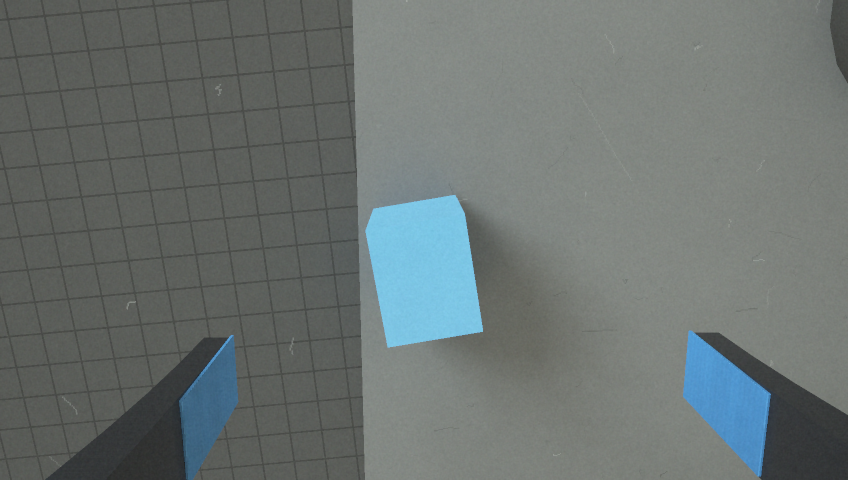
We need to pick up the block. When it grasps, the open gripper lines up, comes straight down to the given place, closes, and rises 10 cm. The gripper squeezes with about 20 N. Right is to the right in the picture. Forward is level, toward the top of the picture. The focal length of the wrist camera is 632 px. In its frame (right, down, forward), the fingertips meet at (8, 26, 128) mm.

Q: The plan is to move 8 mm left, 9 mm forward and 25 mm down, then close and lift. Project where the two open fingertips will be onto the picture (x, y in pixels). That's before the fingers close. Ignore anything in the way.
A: (227, 292) and (610, 289)

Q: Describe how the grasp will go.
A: The fingers miss it, and close on air.

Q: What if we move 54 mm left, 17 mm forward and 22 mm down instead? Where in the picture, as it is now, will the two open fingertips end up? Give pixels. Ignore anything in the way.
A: (19, 260) and (419, 257)
